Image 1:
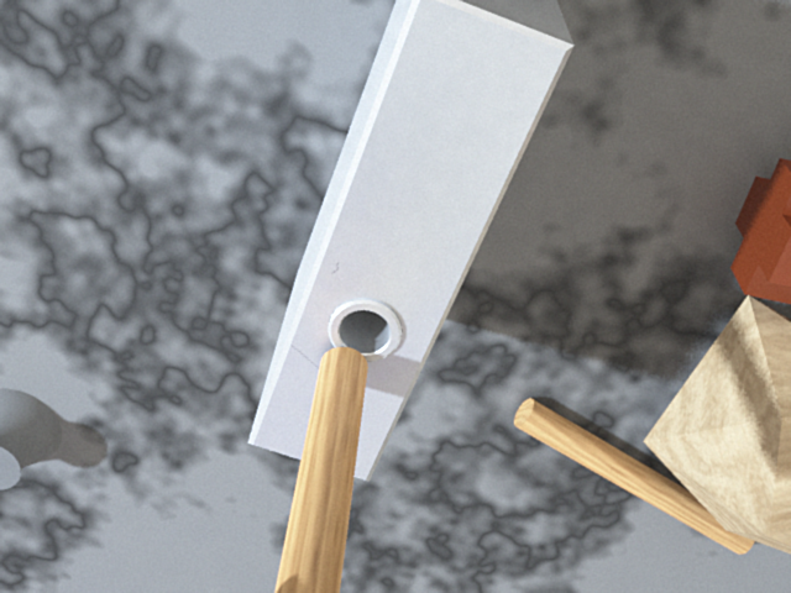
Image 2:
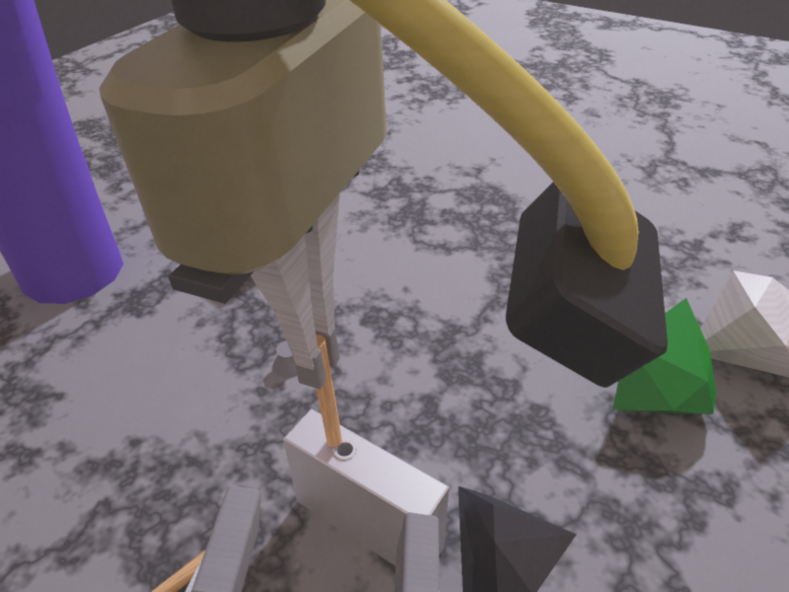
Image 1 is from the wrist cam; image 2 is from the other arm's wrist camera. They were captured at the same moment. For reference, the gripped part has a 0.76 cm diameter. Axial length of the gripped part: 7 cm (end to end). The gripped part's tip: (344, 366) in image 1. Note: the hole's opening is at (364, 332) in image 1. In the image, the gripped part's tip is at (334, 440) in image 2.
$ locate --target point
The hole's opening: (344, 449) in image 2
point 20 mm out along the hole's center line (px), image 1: (352, 411)
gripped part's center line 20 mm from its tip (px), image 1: (330, 451)
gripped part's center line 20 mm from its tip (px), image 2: (329, 415)
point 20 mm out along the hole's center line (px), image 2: (341, 424)
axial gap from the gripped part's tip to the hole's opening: 0 mm
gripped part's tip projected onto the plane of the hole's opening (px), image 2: (334, 440)
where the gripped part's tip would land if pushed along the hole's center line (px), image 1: (344, 365)

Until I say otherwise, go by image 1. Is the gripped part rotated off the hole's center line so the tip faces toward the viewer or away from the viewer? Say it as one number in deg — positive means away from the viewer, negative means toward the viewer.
-2

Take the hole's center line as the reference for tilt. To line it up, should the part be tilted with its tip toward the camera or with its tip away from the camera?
Tilt it 2° with its tip away from the camera.

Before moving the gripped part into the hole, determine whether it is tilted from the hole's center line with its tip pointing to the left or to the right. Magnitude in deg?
0°

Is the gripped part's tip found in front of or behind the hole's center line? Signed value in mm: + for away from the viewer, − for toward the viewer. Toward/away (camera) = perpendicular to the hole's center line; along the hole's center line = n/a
7

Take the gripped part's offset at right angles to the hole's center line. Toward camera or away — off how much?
7 mm away from the camera.
